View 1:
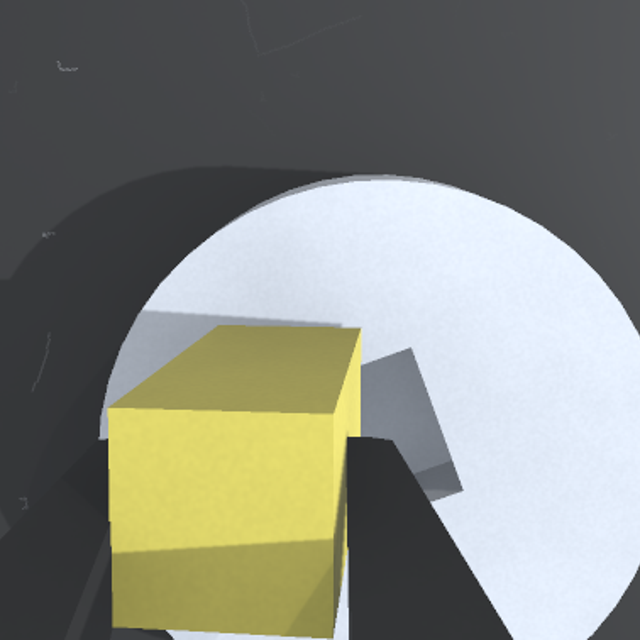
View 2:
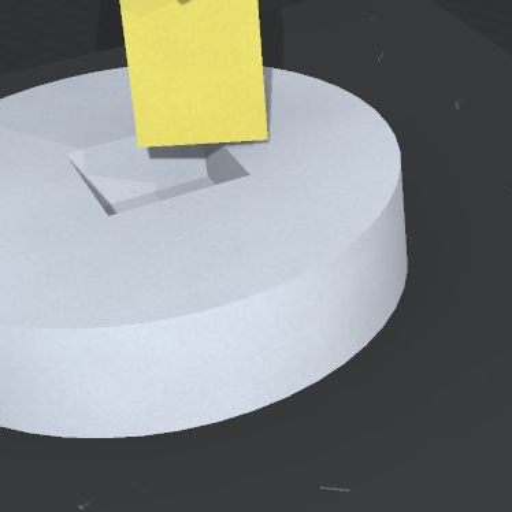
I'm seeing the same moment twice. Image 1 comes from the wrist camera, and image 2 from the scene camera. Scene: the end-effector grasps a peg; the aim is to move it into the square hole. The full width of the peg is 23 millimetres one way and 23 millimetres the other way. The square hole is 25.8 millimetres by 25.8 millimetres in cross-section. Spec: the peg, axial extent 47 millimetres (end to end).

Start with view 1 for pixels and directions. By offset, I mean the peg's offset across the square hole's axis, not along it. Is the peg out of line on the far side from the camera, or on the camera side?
On the camera side, 8.5 mm.
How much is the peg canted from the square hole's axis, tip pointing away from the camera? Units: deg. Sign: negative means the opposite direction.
3
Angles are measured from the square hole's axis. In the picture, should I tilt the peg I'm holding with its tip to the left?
Yes
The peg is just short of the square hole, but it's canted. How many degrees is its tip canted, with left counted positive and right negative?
-5°
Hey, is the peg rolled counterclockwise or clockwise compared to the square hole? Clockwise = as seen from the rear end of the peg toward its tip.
Clockwise
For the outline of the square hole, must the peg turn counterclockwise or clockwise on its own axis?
Counterclockwise
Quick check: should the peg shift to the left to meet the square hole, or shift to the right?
It should shift to the right.
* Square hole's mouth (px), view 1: x=363, y=446
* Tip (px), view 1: x=289, y=397
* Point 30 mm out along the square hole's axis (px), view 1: x=371, y=537
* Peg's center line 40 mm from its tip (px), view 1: x=234, y=495
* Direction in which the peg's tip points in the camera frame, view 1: [0.09, -0.06, 0.99]
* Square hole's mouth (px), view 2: x=156, y=164
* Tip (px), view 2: x=203, y=120
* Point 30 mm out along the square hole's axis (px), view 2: x=126, y=5
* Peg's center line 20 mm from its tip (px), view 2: x=193, y=14
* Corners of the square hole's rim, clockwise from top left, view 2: x=65, y=154, x=198, y=118, x=250, y=174, x=108, y=216
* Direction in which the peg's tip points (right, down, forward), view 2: [0.00, 0.86, 0.51]
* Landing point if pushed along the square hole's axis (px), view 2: x=204, y=128
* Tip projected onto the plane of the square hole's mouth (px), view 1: x=289, y=393
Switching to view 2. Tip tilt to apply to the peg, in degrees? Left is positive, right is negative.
-3°
